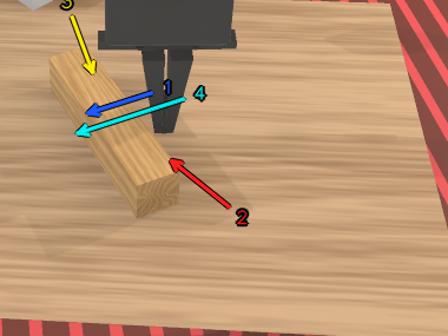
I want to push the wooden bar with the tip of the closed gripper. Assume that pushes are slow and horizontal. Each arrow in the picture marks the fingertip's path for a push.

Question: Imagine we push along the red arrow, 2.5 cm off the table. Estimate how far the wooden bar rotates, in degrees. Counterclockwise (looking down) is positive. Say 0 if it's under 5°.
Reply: 0
